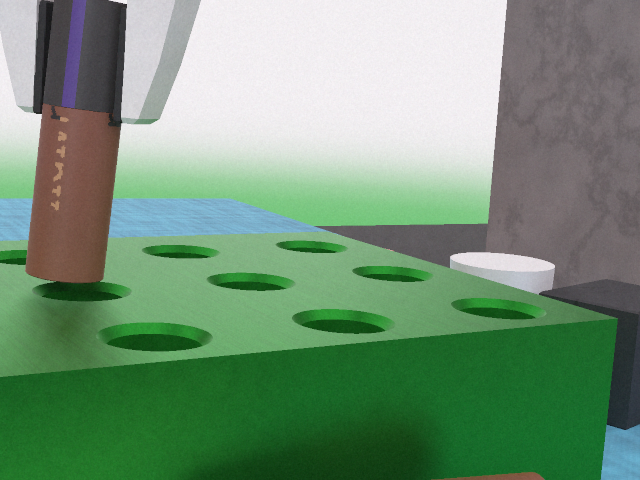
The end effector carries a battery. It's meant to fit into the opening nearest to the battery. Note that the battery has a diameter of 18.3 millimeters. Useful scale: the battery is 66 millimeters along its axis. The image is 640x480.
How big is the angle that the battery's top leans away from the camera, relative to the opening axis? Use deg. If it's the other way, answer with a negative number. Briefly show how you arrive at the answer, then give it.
If it were straight, the battery would be seen about 79° from end-on
It's seen about 79° from end-on
Its top leans 79 - 79 = 0°
Answer: 0
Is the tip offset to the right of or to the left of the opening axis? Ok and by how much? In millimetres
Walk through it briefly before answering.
Tip at (64, 275), opening at (82, 290)
Gap along the axis ≈ 3.1 mm
Pushed straight in, it lands at (64, 288)
Its miss has a component of 18.5 px to the left
Scale that way ≈ 4.3 px/mm
Offset = 18.5 / 4.3 = 4.3 mm
Answer: Left, 4.3 mm
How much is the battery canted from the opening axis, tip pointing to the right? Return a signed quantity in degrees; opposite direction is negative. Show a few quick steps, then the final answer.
Tip at (64, 275)
50 mm back along its center line: (87, 65)
If it were straight, that would be at (69, 63)
The difference has a component of 18.6 px to the right
At about 4.43 px/mm, that's 18.6 / 4.43 = 4.2 mm
Its top leans asin(4.2 / 50) = 5° that way, so its tip points to the left
Answer: -5
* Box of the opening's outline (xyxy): [40, 282, 123, 299]
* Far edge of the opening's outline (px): (82, 282)
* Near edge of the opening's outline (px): (82, 299)
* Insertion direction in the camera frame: [-0.06, 0.99, 0.15]
